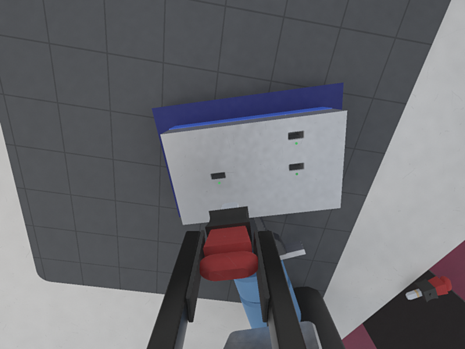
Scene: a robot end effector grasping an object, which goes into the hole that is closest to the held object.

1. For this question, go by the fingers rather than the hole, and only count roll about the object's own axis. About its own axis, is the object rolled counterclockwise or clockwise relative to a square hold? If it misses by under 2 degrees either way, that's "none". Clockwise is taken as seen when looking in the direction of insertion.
Counterclockwise

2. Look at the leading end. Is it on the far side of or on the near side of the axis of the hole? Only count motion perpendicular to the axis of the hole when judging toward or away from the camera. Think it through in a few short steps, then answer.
Leading end at (230, 204), hole at (218, 176)
Gap along the axis ≈ 28.2 mm
Pushed straight in, it lands at (230, 187)
Its miss has a component of 10.4 px to the far side
Scale that way ≈ 1.14 px/mm
Offset = 10.4 / 1.14 = 9.1 mm
Answer: Far side

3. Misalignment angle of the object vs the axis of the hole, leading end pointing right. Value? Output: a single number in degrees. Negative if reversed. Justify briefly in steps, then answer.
Leading end at (230, 204)
50 mm back along its center line: (229, 256)
If it were straight, that would be at (229, 258)
The difference has a component of 0.4 px left
At about 2.17 px/mm, that's 0.4 / 2.17 = 0.2 mm
Its back end leans asin(0.2 / 50) = 0° that way
Answer: 0
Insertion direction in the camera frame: [0.00, -0.35, 0.93]
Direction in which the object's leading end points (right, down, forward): [0.00, -0.34, 0.94]
